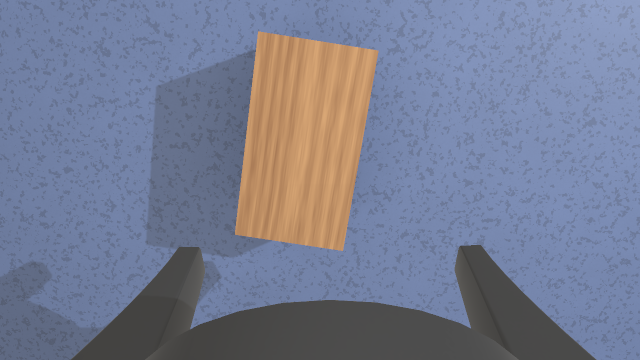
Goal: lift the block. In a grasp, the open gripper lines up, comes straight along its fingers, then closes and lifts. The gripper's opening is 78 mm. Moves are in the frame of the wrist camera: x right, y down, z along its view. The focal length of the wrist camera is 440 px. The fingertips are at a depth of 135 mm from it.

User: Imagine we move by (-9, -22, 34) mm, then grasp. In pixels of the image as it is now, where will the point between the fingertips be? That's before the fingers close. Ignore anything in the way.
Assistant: (304, 184)

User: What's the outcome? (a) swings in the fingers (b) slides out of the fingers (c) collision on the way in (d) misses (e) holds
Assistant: d
